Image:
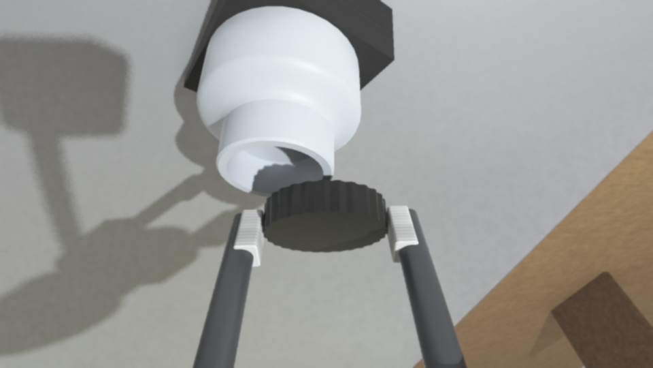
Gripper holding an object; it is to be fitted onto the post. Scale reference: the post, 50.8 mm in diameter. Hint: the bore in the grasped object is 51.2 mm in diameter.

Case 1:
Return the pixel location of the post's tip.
(275, 173)
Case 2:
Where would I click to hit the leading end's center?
(325, 207)
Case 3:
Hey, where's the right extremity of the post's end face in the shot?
(331, 175)
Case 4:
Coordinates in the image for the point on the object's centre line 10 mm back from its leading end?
(325, 227)
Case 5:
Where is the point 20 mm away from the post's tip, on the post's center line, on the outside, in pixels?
(272, 215)
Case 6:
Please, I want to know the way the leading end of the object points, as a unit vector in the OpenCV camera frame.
[-0.03, -0.90, 0.44]
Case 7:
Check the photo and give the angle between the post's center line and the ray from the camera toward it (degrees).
60°
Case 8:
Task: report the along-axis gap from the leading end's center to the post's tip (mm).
8.5 mm
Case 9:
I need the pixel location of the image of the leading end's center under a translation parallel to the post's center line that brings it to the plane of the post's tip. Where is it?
(325, 191)
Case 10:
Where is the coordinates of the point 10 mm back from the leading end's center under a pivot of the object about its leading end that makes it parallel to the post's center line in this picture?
(325, 227)
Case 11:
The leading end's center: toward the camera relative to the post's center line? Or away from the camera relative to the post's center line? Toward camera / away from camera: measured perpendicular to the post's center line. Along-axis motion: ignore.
Away
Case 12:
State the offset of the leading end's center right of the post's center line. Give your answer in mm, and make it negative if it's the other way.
22.8
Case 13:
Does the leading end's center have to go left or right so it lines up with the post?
Left
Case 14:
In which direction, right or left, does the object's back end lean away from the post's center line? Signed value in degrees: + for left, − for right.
-2
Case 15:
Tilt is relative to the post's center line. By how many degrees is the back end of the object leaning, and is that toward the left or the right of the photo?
2°, toward the right.
